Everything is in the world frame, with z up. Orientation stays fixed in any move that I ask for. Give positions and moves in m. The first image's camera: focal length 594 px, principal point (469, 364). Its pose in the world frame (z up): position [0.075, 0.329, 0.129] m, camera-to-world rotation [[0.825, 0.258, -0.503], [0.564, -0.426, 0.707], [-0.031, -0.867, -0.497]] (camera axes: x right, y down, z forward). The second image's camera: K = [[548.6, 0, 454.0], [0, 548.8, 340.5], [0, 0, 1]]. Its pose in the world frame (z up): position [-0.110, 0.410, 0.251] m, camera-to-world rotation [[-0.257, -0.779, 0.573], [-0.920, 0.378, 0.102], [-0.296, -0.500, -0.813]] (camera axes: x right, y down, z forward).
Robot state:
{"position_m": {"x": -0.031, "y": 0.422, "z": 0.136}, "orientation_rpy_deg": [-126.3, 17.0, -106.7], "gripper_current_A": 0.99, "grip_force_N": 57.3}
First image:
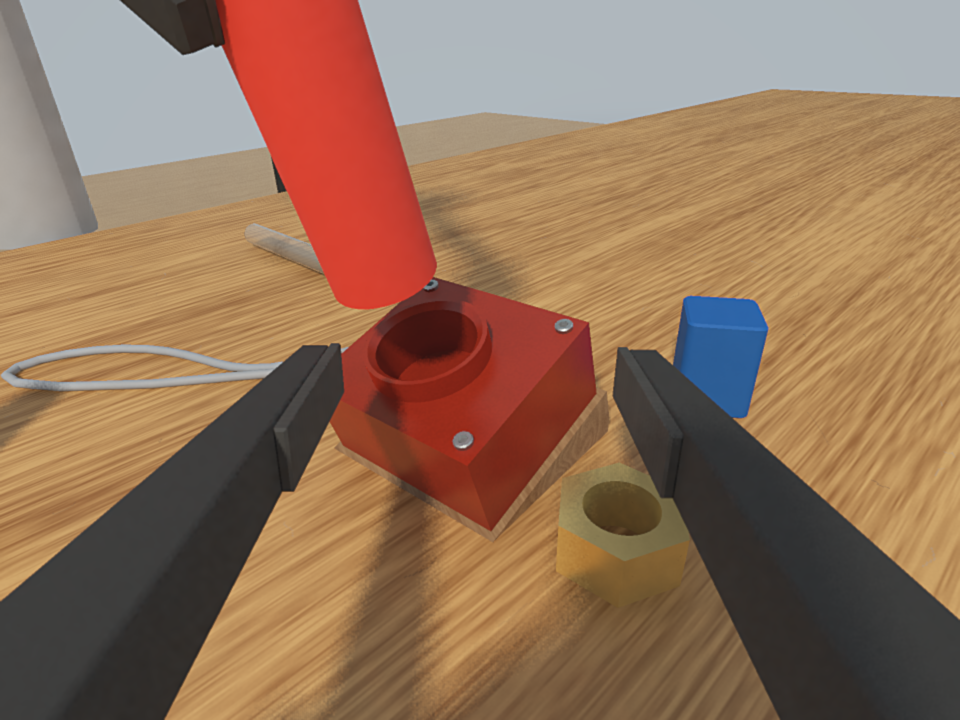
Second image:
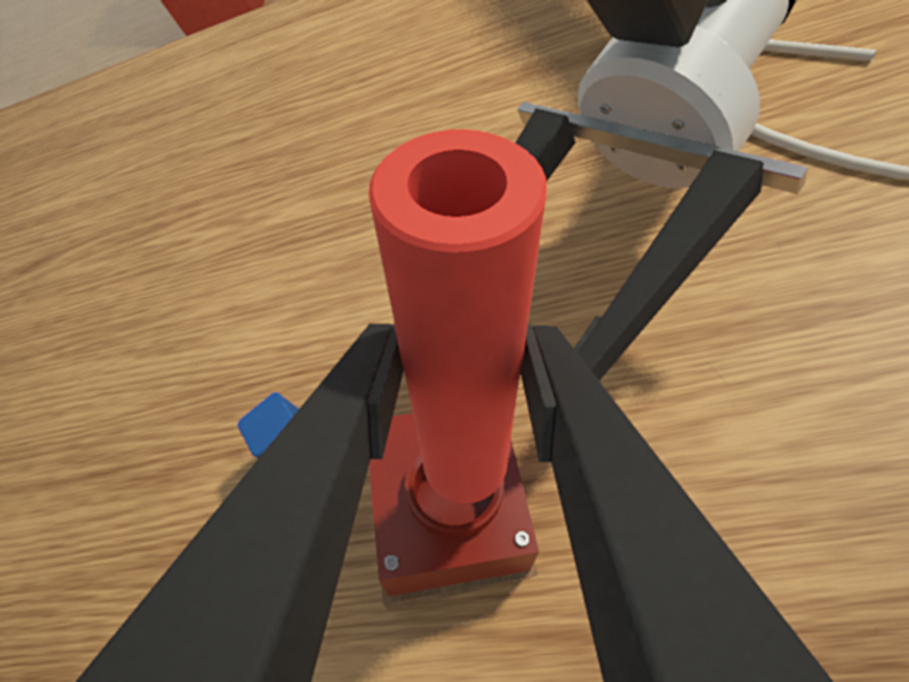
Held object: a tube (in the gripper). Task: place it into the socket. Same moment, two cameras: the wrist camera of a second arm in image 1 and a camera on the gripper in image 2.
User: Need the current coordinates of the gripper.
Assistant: {"x": -0.031, "y": 0.422, "z": 0.136}
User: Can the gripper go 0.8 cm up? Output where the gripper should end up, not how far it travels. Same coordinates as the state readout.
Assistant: {"x": -0.031, "y": 0.422, "z": 0.144}
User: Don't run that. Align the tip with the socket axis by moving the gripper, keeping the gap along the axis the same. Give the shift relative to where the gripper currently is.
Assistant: {"x": 0.003, "y": 0.003, "z": 0.001}
